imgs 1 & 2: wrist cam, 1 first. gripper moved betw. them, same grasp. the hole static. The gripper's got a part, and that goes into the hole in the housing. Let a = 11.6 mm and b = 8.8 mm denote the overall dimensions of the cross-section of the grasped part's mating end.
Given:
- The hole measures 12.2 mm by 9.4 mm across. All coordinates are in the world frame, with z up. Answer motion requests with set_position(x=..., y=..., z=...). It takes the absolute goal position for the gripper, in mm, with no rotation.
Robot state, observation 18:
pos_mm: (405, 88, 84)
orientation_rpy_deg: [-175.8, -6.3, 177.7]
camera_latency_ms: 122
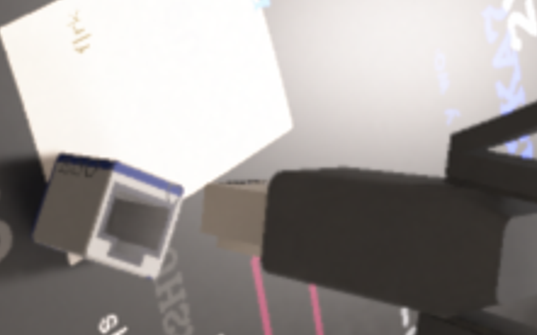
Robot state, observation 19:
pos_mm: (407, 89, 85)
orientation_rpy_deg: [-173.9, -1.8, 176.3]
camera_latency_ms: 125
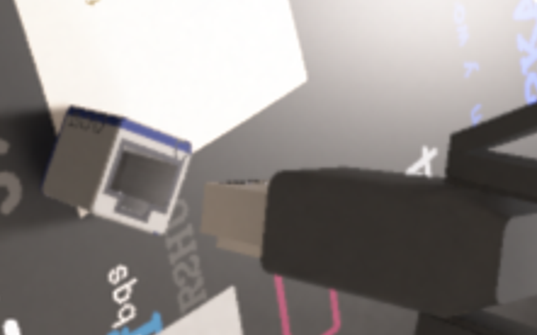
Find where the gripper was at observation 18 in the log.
(405, 88, 84)

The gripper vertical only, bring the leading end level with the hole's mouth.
set_position(x=407, y=89, z=56)

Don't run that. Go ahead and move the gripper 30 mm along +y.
set_position(x=407, y=119, z=85)
